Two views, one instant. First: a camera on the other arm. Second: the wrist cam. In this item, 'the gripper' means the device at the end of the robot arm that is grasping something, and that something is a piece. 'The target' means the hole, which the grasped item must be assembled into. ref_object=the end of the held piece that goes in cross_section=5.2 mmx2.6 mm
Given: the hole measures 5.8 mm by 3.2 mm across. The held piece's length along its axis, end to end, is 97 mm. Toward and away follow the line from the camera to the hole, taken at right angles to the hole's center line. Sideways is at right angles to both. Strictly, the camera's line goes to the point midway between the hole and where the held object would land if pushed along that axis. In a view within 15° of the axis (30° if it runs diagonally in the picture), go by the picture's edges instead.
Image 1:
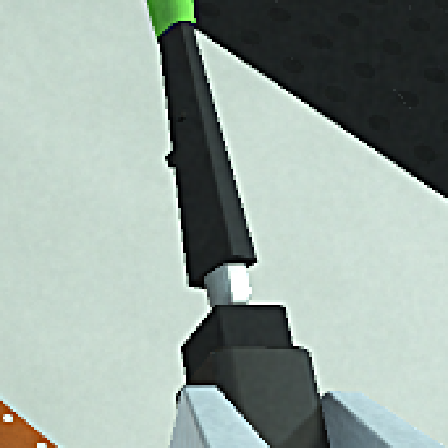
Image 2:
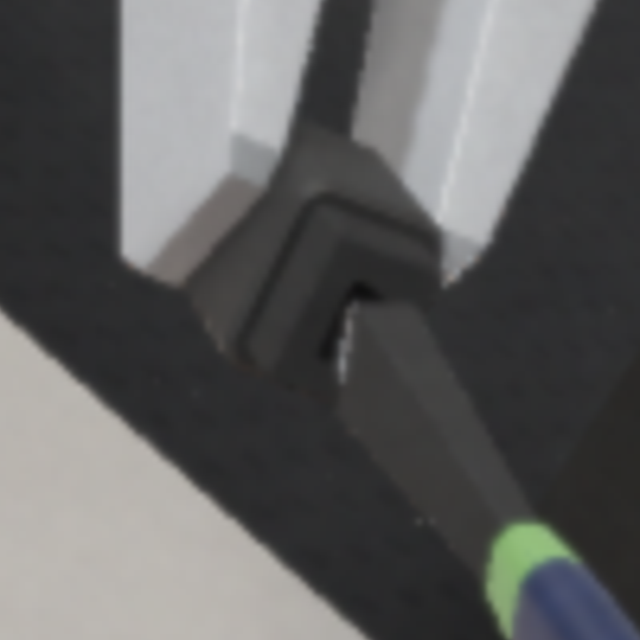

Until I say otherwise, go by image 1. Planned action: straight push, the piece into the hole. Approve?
Not yet. Roll the piece 19.2 degrees clockwise, as seen from its tail end. Then guide it straight in.
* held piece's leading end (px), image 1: [229, 309]
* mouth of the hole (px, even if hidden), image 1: [231, 325]
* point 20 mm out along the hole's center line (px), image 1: [202, 176]
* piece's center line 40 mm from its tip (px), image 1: [174, 27]
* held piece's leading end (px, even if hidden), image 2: [359, 338]
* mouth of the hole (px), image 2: [355, 326]
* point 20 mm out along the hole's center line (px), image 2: [432, 434]
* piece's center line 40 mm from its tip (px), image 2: [526, 574]
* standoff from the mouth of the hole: 2.1 mm
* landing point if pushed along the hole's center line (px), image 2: [352, 327]
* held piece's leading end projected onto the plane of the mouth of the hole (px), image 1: [232, 326]
